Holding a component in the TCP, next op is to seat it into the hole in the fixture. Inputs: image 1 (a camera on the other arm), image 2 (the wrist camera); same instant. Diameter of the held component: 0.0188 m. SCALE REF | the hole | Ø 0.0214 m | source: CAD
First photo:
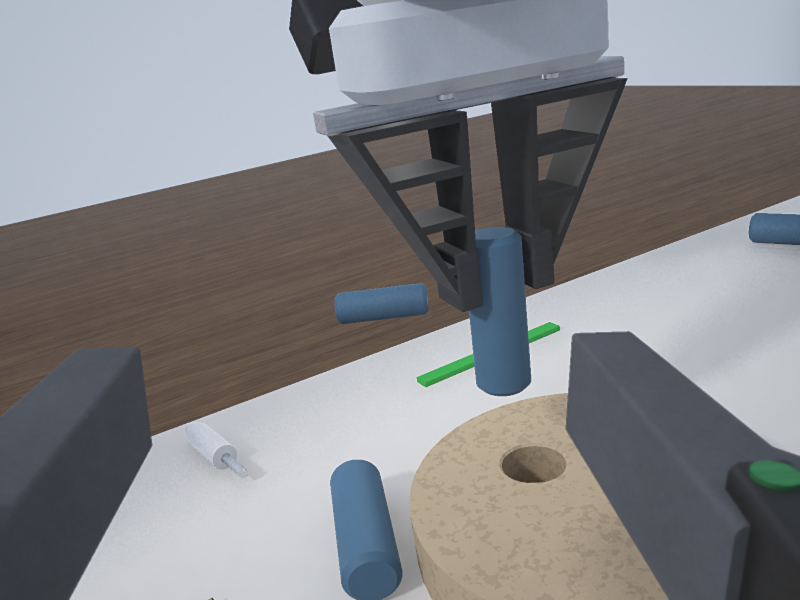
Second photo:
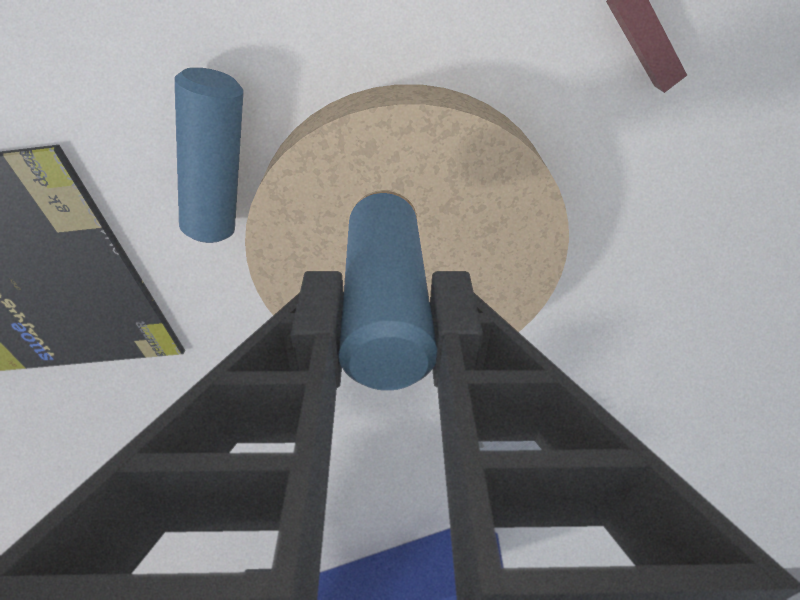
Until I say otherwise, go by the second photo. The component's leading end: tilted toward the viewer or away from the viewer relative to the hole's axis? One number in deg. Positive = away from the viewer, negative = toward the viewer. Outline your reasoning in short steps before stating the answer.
Leading end at (382, 220)
50 mm back along its center line: (388, 349)
If it were straight, that would be at (381, 354)
The difference has a component of 4.4 px toward the viewer
At about 3.5 px/mm, that's 4.4 / 3.5 = 1.3 mm
Its tail end leans asin(1.3 / 50) = 1° that way, so its leading end points away from the viewer
Answer: 1

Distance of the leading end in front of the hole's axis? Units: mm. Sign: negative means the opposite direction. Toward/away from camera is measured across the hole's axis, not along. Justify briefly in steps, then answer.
The second photo: leading end at (382, 220), hole at (385, 221)
The first photo: leading end at (504, 386), hole at (533, 462)
Let g be the gap along the axis, d the offset away from the second photo's camera, and s the offset to the right in the second photo
s ≈ -0.7 mm
In the second photo it looks -0.1 mm out along the axis: 0.52 g + 0.86 d = -0.1
In the first photo it looks 25.6 mm out along the axis: 0.82 g - 0.49 d + 0.29 s = 25.6
Solving: g = 23.1 mm, d = -14.1 mm
Answer: 14.1

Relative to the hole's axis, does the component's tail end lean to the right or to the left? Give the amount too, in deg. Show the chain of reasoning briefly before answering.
Leading end at (382, 220)
50 mm back along its center line: (388, 349)
If it were straight, that would be at (381, 354)
The difference has a component of 7.1 px to the right
At about 5.13 px/mm, that's 7.1 / 5.13 = 1.4 mm
Its tail end leans asin(1.4 / 50) = 2° that way, so its leading end points to the left
Answer: 2 degrees right

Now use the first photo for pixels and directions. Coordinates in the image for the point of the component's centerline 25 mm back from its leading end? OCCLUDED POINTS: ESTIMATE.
(498, 318)

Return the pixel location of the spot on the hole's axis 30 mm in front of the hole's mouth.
(526, 383)

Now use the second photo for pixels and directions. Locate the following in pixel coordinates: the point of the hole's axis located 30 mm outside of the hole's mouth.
(385, 275)

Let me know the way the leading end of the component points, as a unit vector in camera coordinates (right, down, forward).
[-0.05, -0.63, 0.77]

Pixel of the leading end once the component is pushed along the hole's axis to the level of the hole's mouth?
(383, 182)

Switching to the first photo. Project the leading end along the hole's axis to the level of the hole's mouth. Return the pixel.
(509, 443)
